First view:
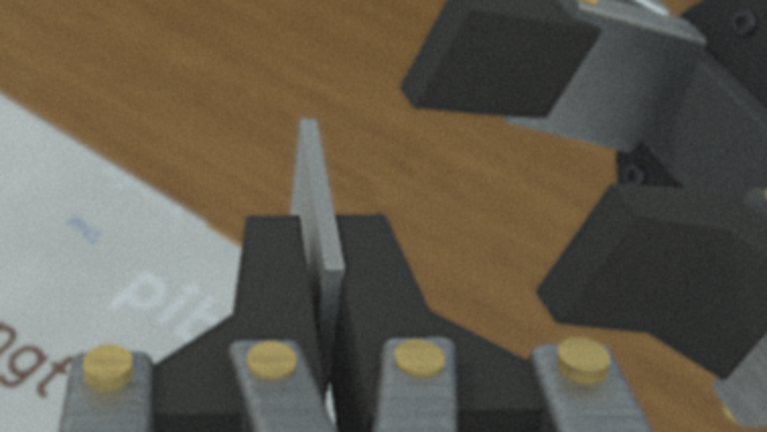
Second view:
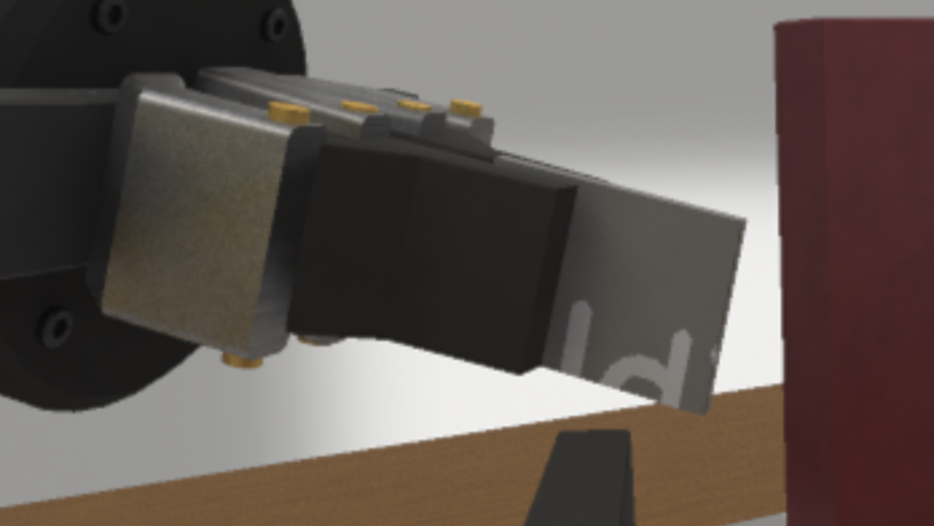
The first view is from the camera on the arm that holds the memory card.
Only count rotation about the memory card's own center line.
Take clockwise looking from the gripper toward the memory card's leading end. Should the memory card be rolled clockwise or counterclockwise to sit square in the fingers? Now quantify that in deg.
Counterclockwise, 4°
